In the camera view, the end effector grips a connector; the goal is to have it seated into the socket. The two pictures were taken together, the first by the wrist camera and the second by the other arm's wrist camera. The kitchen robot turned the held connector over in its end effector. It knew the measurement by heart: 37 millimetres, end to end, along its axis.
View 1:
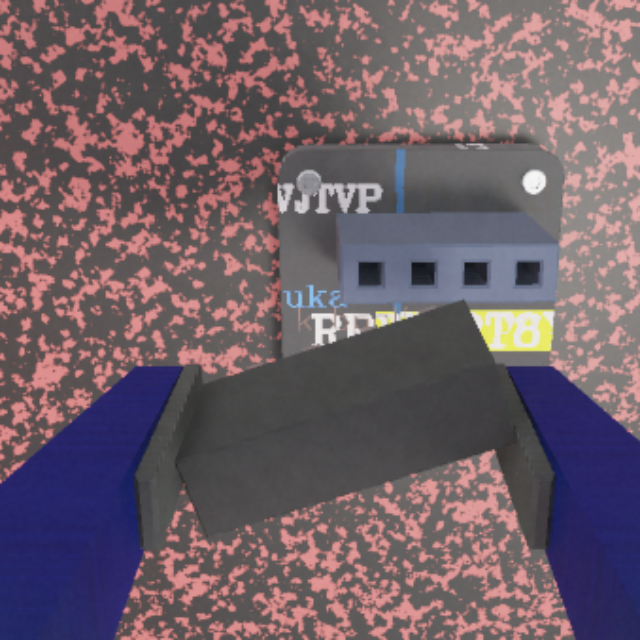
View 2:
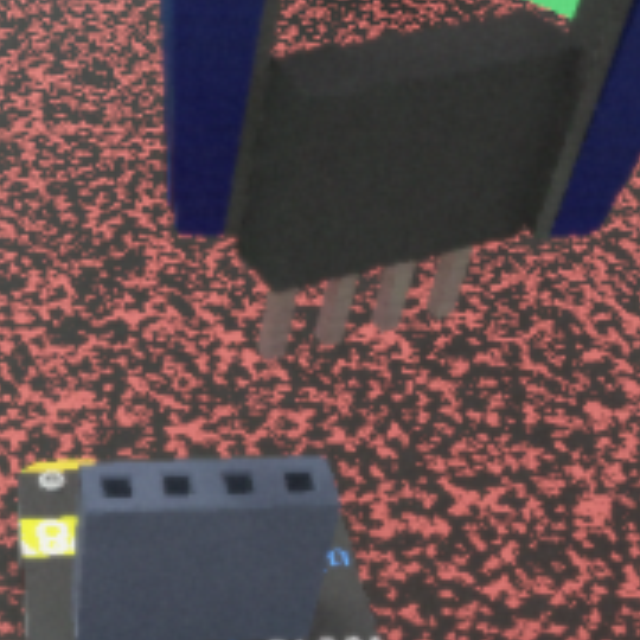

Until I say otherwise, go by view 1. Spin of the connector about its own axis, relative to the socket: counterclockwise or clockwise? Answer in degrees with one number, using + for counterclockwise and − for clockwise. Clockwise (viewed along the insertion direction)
18.5
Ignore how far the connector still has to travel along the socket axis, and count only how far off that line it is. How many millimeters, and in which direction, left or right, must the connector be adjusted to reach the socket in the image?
16.7 mm, right
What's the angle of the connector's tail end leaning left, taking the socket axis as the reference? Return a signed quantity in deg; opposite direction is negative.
0.9
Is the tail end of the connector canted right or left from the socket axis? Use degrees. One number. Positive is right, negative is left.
-0.9
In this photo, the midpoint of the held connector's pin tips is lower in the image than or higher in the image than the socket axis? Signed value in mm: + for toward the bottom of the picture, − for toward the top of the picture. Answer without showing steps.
4.6
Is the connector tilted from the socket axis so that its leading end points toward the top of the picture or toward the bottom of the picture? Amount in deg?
Down, 0.5°
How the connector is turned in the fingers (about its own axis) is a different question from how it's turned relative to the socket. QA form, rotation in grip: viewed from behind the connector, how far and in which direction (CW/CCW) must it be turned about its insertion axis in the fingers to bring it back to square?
18.6° CW
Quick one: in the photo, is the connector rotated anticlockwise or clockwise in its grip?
It's rotated anticlockwise in its grip.
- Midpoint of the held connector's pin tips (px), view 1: [342, 344]
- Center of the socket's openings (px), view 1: [449, 274]
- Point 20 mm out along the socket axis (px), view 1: [468, 309]
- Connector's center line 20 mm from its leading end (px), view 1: [344, 395]
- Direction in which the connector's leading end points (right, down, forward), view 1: [-0.01, -0.35, 0.94]
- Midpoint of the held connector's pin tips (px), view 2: [356, 331]
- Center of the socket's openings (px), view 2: [209, 482]
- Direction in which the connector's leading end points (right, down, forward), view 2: [-0.03, 0.70, 0.71]
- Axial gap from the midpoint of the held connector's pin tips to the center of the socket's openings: 20.7 mm
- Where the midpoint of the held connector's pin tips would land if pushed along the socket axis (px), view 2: [327, 454]
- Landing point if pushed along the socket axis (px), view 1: [339, 304]
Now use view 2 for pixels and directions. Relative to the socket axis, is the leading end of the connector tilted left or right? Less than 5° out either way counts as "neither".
neither
